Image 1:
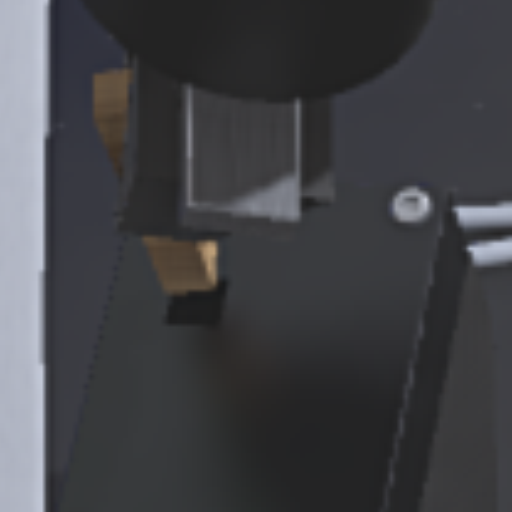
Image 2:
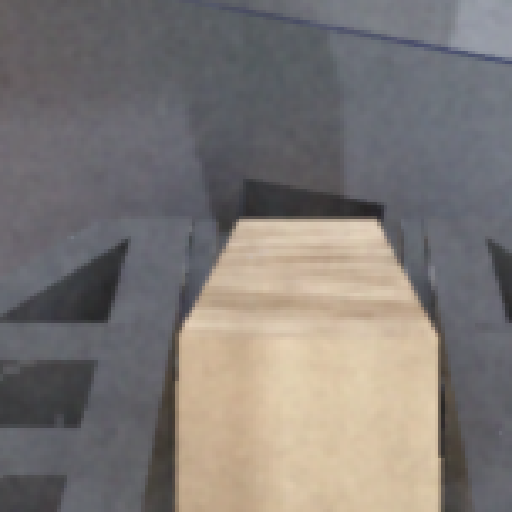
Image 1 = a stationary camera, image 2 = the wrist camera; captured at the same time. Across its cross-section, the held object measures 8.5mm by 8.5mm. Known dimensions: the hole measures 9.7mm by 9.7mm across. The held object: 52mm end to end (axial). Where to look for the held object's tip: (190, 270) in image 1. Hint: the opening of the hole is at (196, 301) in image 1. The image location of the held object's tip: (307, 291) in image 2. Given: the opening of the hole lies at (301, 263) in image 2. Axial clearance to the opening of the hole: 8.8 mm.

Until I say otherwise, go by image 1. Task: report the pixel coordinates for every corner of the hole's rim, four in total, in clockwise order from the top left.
(175, 276), (229, 279), (218, 326), (164, 323)

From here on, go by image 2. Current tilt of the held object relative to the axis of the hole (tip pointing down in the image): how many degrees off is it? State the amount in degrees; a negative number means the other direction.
0

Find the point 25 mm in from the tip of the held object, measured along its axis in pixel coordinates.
(307, 350)

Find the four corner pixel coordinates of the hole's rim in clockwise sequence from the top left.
(243, 177), (385, 204), (359, 349), (215, 321)

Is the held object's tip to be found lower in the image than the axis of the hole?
yes

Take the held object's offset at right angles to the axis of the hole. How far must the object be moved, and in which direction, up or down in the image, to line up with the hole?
0.9 mm up

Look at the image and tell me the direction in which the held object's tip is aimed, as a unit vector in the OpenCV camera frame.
[0.00, 0.08, 1.00]

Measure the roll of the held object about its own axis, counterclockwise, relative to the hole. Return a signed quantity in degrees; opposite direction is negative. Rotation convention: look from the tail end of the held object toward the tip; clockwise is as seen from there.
+11

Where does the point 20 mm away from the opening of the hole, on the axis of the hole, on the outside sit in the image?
(299, 298)

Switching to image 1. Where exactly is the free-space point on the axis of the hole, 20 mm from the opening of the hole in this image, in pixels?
(170, 236)

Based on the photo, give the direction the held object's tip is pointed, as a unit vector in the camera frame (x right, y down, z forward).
[0.29, 0.57, 0.77]

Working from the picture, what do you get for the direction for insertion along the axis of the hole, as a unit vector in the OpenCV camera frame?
[0.29, 0.57, 0.77]

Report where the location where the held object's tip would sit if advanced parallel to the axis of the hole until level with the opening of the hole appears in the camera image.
(201, 298)

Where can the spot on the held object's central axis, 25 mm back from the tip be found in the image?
(157, 187)

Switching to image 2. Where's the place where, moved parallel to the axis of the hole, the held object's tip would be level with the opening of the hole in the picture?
(307, 276)
